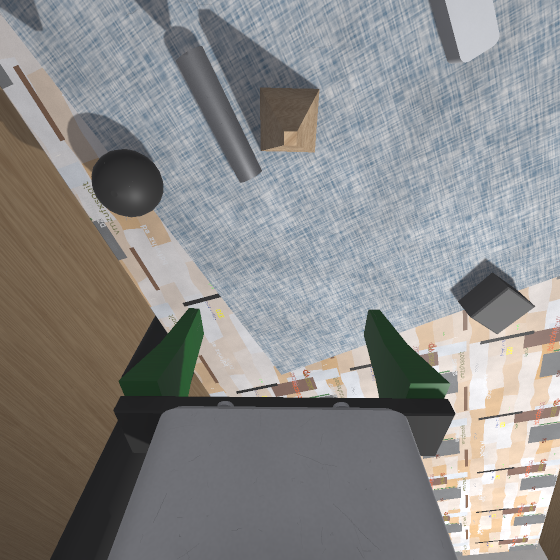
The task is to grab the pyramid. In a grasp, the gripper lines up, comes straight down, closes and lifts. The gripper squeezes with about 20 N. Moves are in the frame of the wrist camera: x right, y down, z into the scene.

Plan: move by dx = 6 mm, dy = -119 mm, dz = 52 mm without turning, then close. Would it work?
Yes

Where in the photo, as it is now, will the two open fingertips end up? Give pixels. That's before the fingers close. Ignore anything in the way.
[231, 122] and [352, 121]

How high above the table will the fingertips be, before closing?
76 mm

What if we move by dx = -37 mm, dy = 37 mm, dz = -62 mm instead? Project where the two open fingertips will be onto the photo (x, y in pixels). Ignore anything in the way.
[7, 487] and [291, 491]

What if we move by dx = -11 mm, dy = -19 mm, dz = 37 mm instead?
[198, 279] and [329, 280]
